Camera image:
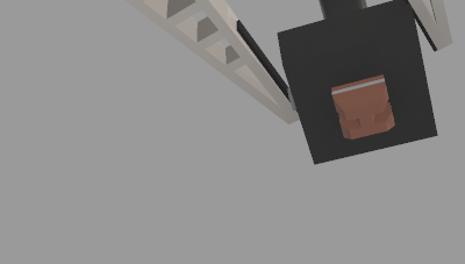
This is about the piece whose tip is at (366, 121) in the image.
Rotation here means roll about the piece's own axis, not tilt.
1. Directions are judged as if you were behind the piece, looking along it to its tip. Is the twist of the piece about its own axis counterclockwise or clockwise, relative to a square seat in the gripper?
Counterclockwise
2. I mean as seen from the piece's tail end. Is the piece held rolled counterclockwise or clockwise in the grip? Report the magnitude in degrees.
Counterclockwise, 15°
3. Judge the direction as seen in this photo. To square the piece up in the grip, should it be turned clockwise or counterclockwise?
Counterclockwise
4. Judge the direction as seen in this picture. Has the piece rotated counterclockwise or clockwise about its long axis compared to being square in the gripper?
Clockwise
